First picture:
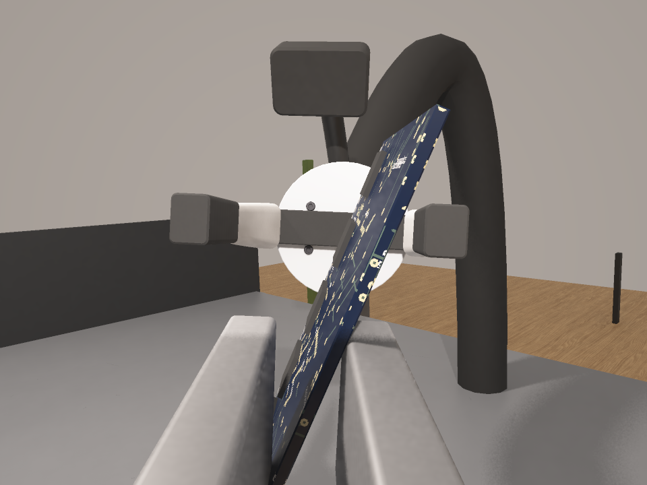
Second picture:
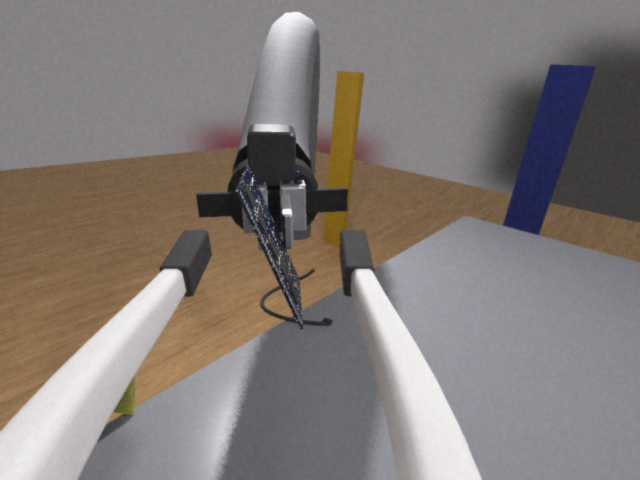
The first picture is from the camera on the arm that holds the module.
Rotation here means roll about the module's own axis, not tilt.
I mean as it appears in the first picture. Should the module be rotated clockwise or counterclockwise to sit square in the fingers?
counterclockwise

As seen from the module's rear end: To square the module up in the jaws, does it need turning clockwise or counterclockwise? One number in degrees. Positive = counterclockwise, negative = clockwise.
20

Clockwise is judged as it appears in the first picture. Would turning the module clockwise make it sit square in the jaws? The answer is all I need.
no

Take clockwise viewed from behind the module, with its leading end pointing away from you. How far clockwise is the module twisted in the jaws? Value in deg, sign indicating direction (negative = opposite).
20
